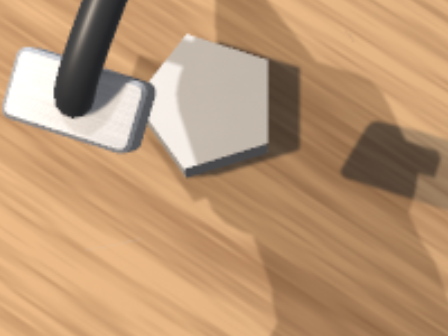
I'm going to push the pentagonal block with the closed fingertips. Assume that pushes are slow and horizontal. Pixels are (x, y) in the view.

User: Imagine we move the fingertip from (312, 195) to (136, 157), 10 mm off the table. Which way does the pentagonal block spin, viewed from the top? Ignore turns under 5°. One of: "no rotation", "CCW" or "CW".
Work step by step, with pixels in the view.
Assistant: In the view, it goes mostly left.
The center of mass is at (208, 106).
The push's line passes below the center of mass.
Pushing left, below the center of mass, turns it clockwise.
Answer: CW
